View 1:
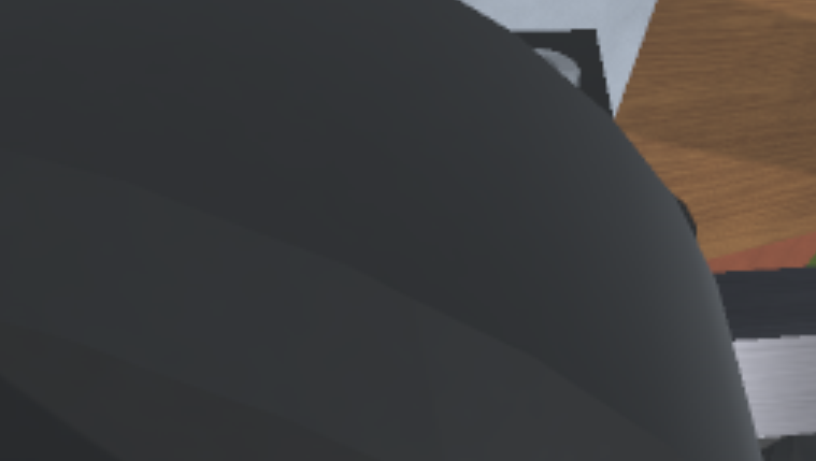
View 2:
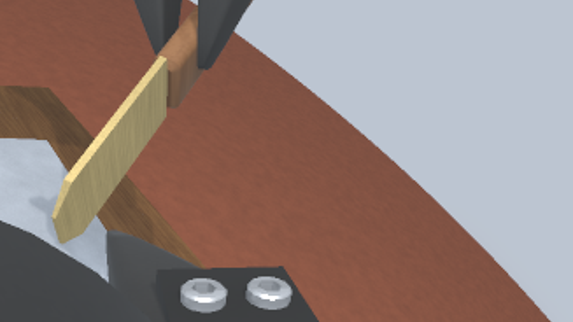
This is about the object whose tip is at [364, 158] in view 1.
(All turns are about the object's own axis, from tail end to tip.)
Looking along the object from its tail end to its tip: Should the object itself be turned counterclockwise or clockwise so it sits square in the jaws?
Clockwise
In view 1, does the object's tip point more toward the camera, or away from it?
Away
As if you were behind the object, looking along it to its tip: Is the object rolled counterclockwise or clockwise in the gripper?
Counterclockwise
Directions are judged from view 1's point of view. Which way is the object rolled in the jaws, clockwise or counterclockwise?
Counterclockwise
